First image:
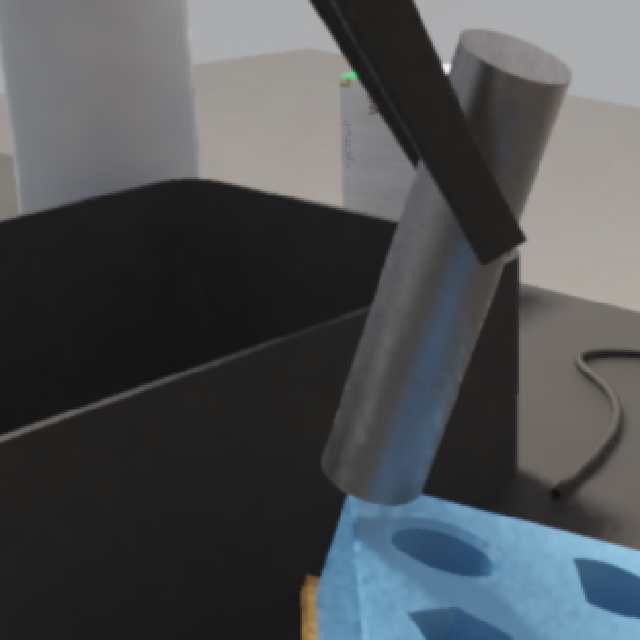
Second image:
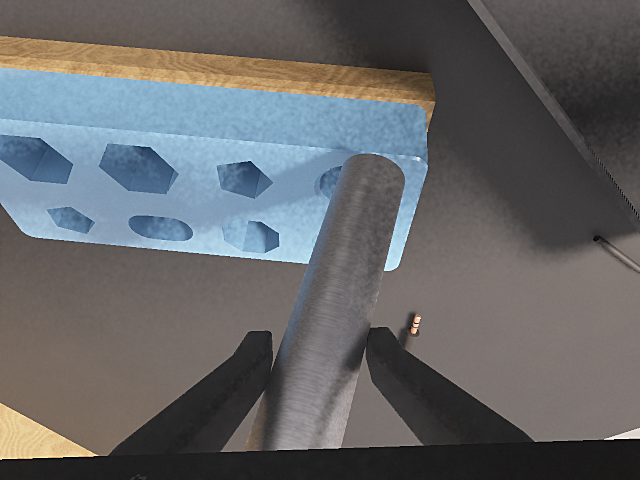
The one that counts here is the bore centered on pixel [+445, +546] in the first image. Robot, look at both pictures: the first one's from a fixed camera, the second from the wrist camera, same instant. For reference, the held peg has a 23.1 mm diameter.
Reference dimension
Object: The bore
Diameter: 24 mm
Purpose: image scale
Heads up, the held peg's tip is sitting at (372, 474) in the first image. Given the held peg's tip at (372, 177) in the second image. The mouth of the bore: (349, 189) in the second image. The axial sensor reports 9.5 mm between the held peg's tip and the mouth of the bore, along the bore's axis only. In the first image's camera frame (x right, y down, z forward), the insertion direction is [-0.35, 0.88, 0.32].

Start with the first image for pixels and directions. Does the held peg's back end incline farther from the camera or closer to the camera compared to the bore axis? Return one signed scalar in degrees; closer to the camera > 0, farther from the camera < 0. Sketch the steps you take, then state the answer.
If it were straight, the held peg would be seen about 69° from end-on
It's seen about 59° from end-on
Its back end leans 69 - 59 = 10° closer to the camera, so its tip points farther from the camera
Answer: 10

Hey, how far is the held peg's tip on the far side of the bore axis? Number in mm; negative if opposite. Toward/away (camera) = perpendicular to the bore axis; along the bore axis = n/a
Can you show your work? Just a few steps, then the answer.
The first image: tip at (372, 474), bore at (445, 546)
The second image: tip at (372, 177), bore at (349, 189)
Let g be the gap along the axis, d the offset away from the first image's camera, and s the offset to the right in the first image
s ≈ -20.3 mm
In the first image it looks 10.0 mm out along the axis: 0.92 g + 0.38 d + 0.01 s = 10.0
In the second image it looks 8.0 mm across the axis (right is positive): 0.98 d - 0.21 s = 8.0
Solving: g = 9.5 mm, d = 3.8 mm
Answer: 3.8

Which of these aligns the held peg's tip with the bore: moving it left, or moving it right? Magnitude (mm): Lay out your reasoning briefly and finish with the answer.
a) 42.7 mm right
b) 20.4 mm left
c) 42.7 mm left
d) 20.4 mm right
Tip at (372, 474), bore at (445, 546)
Gap along the axis ≈ 9.5 mm
Pushed straight in, it lands at (360, 512)
Its miss has a component of 91.6 px left
Scale that way ≈ 4.5 px/mm
Offset = 91.6 / 4.5 = 20.4 mm
Answer: d
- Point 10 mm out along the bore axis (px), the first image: (458, 507)
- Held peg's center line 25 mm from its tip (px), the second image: (356, 232)
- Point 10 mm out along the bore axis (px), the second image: (347, 209)
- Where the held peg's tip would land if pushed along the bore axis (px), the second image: (373, 157)
